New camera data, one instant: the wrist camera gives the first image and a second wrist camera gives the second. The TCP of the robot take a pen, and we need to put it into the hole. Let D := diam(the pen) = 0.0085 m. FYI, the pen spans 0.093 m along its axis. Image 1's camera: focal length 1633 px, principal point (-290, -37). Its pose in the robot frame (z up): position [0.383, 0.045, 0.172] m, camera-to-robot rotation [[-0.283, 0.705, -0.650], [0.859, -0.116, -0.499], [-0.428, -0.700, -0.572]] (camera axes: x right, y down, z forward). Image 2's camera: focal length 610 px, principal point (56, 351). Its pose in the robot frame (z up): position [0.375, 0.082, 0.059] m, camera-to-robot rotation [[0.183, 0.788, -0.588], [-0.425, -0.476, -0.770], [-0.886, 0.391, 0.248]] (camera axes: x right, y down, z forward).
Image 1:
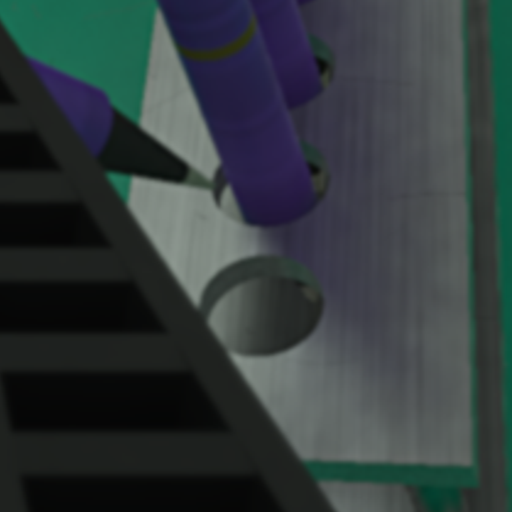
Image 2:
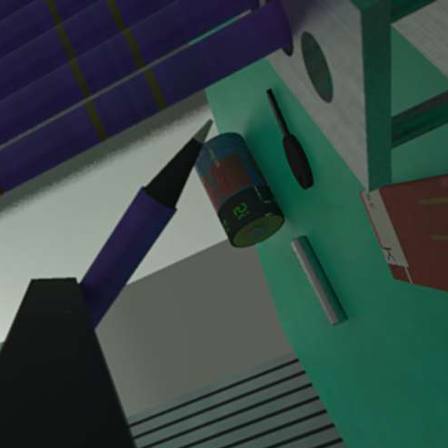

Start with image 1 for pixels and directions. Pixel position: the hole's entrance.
(260, 304)
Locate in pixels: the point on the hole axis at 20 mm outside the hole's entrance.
(211, 185)
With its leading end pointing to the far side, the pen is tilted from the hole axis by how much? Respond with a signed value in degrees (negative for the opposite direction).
+1
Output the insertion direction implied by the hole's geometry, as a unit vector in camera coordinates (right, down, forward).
[0.43, 0.70, 0.57]
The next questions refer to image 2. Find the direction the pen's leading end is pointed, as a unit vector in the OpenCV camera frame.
[0.49, -0.74, -0.46]
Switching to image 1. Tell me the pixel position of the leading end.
(211, 186)
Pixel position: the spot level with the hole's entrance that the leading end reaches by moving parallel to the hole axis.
(257, 298)
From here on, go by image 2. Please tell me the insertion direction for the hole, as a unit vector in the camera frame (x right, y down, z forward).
[0.89, -0.39, -0.25]
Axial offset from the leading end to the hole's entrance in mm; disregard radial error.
18.9 mm
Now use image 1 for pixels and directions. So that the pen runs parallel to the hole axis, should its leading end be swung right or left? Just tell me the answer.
Left
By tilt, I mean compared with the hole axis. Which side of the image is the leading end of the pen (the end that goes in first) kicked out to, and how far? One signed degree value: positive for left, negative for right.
-33°
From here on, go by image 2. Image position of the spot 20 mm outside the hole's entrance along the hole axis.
(207, 123)
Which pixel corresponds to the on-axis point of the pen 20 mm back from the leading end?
(150, 212)
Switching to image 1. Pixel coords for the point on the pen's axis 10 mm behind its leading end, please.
(134, 152)
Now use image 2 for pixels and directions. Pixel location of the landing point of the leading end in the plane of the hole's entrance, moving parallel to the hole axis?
(315, 67)
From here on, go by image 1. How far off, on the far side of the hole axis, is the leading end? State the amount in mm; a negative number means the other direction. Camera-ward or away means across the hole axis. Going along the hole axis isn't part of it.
+0.8
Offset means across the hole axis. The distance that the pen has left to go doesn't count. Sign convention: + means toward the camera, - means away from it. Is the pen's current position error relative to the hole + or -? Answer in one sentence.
The error is -.
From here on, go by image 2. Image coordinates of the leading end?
(211, 119)
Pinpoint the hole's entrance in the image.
(316, 67)
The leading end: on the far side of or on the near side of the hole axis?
Far side
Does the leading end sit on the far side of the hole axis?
Yes
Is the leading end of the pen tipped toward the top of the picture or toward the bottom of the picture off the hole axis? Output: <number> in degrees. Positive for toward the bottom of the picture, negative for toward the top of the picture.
-32
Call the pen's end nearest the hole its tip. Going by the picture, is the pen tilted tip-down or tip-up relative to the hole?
tip-up
